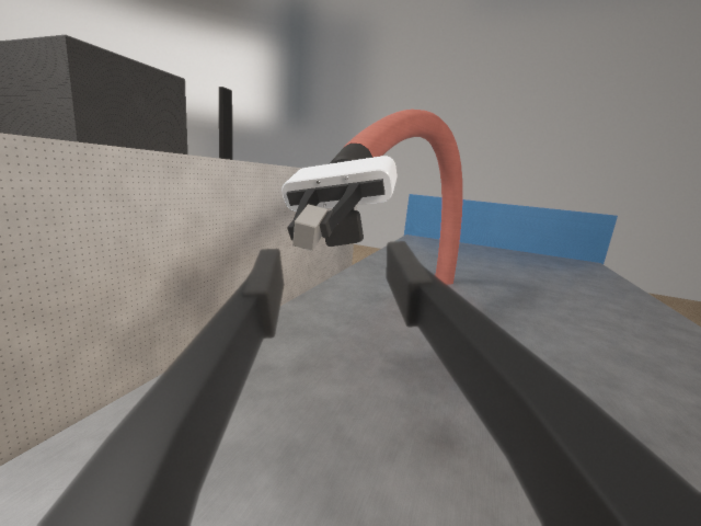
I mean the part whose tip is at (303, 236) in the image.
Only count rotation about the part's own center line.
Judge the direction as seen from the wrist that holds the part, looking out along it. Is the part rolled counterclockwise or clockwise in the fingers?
counterclockwise
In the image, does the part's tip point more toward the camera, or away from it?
toward
